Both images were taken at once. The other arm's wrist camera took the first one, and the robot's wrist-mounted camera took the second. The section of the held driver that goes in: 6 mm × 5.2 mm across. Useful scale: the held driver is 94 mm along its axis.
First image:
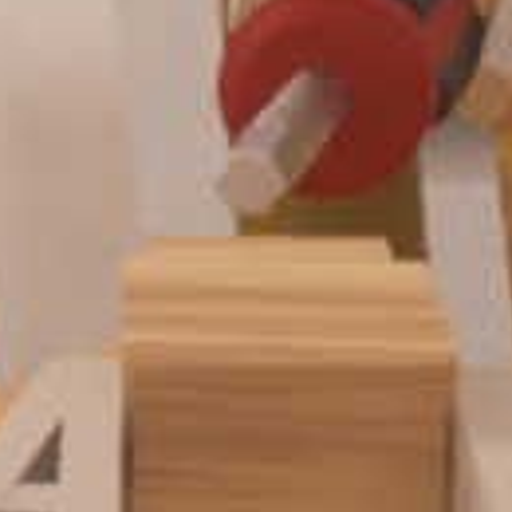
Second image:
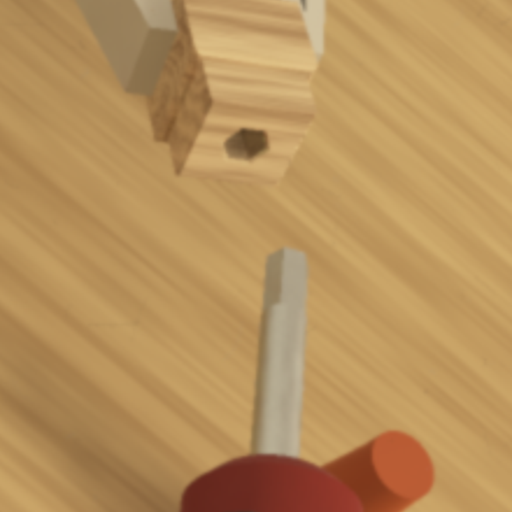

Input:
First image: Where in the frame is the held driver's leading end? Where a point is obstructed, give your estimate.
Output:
(248, 183)
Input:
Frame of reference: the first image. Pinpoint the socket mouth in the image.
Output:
(263, 341)
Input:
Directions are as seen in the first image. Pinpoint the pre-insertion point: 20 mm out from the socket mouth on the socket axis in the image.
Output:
(247, 243)
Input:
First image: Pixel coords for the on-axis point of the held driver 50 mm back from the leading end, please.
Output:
(339, 72)
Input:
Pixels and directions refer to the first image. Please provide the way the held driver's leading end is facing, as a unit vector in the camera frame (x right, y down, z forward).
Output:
[-0.28, 0.08, -0.96]
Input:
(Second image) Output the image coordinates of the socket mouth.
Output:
(245, 146)
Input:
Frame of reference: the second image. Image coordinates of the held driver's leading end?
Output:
(287, 259)
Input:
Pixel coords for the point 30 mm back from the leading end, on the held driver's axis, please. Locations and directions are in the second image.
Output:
(275, 447)
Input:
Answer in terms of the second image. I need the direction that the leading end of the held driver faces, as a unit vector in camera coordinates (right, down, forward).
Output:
[0.13, -0.84, 0.53]
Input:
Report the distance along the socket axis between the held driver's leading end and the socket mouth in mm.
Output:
25 mm
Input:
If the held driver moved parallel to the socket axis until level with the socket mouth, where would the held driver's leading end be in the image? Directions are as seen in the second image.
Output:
(252, 129)
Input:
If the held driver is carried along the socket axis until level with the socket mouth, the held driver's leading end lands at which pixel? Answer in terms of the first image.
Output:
(267, 296)
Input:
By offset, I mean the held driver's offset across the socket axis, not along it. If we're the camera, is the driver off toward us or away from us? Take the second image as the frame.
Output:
toward us
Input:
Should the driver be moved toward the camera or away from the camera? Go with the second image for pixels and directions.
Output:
away from the camera
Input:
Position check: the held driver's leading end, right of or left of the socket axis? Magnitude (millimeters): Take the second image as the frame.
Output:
right, 2 mm
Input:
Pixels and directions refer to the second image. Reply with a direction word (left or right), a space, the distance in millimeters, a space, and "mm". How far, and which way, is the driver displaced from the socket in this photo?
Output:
right 2 mm
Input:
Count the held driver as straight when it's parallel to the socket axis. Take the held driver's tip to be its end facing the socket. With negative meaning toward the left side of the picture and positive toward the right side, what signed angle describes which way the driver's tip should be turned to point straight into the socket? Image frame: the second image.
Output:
-14°
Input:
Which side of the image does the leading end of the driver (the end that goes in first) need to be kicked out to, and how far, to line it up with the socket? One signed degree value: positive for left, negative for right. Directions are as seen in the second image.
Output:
14°
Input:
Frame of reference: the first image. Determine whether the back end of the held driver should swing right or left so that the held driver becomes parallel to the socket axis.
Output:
left
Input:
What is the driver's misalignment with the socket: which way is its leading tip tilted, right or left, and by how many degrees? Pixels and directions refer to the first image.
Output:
Left, 13 degrees
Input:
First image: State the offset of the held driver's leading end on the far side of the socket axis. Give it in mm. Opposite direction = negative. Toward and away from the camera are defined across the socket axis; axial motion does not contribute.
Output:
-3
